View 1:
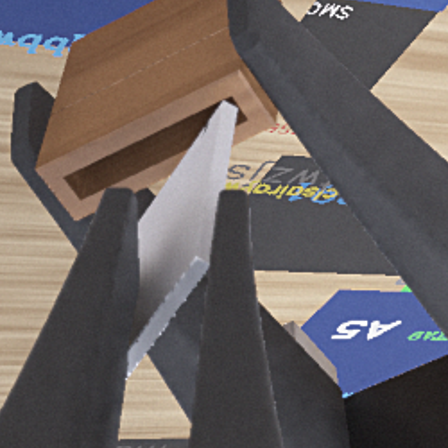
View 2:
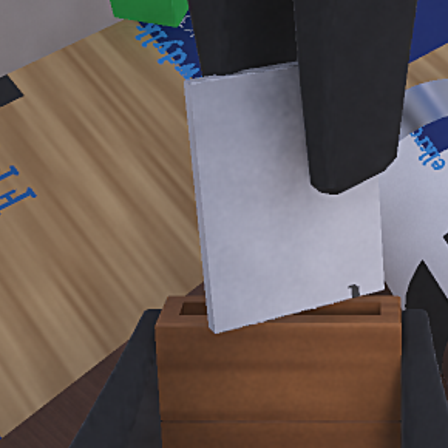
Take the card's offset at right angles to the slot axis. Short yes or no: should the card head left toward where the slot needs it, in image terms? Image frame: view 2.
Yes
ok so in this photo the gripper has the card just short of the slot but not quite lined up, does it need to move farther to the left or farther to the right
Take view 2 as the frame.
farther to the left
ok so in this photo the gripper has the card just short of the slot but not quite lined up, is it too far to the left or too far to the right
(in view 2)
too far to the right
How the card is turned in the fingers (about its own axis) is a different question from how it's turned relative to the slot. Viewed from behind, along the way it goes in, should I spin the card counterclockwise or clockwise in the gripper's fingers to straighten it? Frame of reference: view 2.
counterclockwise
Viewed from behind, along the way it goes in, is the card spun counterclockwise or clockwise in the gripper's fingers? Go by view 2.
clockwise
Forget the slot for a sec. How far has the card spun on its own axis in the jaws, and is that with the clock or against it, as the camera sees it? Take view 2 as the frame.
30 degrees with the clock
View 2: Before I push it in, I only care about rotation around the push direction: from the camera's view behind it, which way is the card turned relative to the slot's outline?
Counterclockwise
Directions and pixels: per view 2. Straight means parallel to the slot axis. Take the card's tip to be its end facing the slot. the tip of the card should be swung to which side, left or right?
left
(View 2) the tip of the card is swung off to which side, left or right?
right
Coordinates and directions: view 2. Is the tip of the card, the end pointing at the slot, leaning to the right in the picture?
Yes
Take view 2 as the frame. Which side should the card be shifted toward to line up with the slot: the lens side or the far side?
the far side
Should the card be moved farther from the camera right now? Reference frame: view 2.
Yes
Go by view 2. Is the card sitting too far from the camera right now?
No
